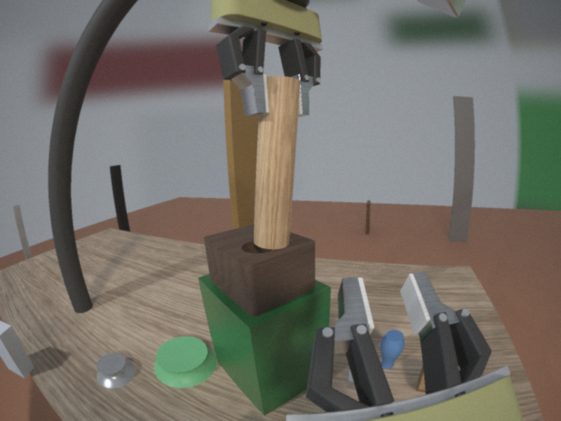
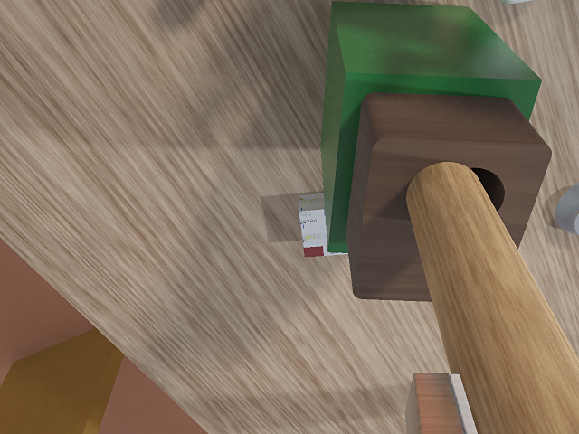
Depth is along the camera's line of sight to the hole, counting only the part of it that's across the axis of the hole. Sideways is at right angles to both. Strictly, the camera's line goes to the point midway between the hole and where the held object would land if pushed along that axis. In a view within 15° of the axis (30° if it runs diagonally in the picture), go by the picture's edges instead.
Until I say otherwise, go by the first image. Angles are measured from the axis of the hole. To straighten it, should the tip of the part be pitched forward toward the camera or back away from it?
The tip should be pitched forward toward the camera.
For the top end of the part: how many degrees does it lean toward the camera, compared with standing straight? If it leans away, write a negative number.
+3.1°
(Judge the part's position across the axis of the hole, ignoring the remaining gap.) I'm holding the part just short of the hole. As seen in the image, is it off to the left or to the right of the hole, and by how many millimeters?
To the right, 10.4 mm
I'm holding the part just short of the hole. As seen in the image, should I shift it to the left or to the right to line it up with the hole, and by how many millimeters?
To the left, 10.4 mm
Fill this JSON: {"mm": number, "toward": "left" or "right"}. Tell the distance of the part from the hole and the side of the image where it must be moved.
{"mm": 10.4, "toward": "left"}
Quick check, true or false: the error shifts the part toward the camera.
False
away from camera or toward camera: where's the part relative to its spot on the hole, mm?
away from camera, 3.7 mm
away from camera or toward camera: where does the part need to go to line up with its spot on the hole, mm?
toward camera, 3.7 mm
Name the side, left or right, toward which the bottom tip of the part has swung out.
left
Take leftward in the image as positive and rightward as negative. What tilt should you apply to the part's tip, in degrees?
-5.9°
